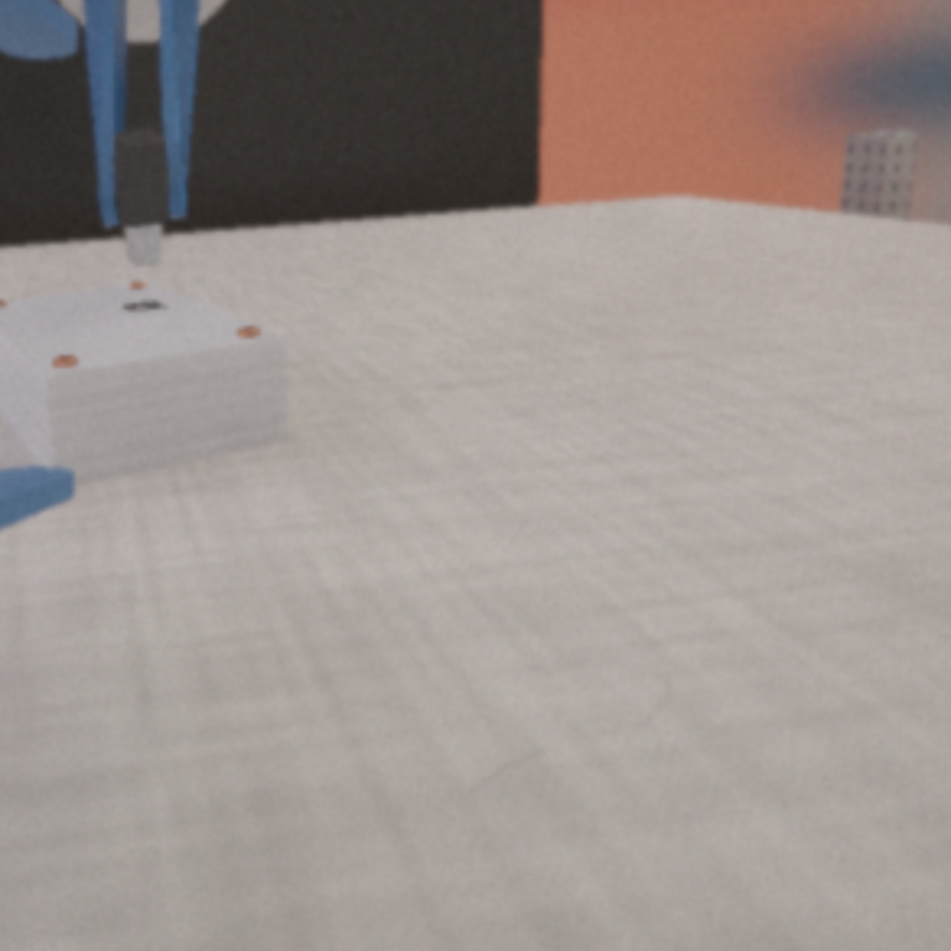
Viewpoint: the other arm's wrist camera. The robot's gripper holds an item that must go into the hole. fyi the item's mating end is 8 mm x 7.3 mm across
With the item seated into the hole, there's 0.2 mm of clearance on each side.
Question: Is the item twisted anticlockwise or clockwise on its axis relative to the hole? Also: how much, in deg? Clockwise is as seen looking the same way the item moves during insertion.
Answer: Unclear from this view: somewhere between 15° clockwise and 33° anticlockwise. I'd look again from closer, or from another side.
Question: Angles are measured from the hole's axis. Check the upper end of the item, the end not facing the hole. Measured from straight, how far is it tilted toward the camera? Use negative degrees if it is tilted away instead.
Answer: 19°
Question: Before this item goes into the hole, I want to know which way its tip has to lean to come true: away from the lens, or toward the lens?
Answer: Toward the lens
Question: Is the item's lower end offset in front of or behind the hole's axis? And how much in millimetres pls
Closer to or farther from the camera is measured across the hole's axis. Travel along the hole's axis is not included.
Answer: Can't tell exactly from this view: somewhere between 12.0 mm in front and 6.0 mm behind. I'd look again from closer, or from another side.
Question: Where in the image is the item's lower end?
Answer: [143, 260]
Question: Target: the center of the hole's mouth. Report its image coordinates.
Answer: [143, 306]
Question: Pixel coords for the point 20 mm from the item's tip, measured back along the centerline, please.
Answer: [141, 187]
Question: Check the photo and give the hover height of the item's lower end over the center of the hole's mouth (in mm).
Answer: 11.6 mm
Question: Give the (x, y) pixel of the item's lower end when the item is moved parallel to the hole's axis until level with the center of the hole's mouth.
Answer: [146, 305]
